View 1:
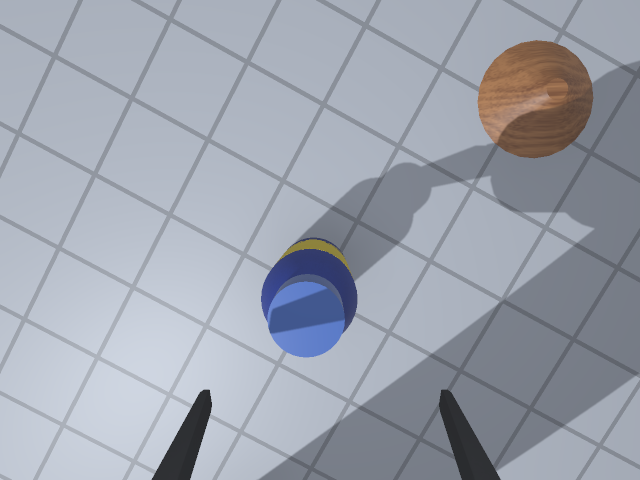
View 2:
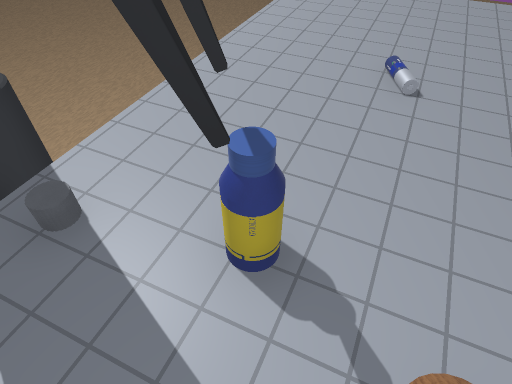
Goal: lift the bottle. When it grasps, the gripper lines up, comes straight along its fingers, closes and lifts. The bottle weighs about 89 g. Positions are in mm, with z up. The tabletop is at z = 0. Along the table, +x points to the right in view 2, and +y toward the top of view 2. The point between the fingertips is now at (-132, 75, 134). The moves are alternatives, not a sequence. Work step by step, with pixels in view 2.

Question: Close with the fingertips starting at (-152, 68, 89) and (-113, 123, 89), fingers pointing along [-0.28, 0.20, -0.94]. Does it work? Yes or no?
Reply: Open fingertips: (191, 178) and (258, 124)
Their height above the table: 89 mm
Way in: clear.
The fingers overlap it by 18 mm from their tips.
They only catch its edge, so the first finger pushes it aside.
Answer: No

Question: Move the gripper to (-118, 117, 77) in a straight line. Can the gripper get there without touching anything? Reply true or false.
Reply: Path of the gripper's tip: (222, 102) to (251, 143)
Height above the table: 134 mm to 77 mm
After 48 mm, a finger hits the bottle at (251, 164).
Answer: false

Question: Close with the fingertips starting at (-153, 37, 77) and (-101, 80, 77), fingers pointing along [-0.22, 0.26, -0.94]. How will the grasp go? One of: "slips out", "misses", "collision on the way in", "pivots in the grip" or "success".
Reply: Open fingertips: (183, 235) and (277, 180)
Their height above the table: 77 mm
Way in: a finger hits the bottle at (277, 171).
Answer: collision on the way in

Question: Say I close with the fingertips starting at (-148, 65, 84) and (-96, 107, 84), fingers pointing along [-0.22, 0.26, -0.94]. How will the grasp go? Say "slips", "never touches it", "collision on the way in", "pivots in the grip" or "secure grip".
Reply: Open fingertips: (199, 189) and (284, 144)
Their height above the table: 84 mm
Way in: clear.
The fingers overlap it by 24 mm from their tips.
Width at the pads: 31 mm
Once gripped, the pads press on it about 30° from head-on.
Weight: about 89 g
Center of mass: (252, 209)
The pads can hold that.
Answer: secure grip

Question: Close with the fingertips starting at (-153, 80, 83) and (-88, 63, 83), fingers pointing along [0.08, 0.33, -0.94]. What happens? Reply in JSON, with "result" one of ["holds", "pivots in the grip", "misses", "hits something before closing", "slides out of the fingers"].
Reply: Open fingertips: (194, 173) and (303, 192)
Their height above the table: 83 mm
Way in: clear.
The fingers overlap it by 16 mm from their tips.
They meet a corner or a slope.
That's too steep for friction to hold.
Answer: {"result": "slides out of the fingers"}
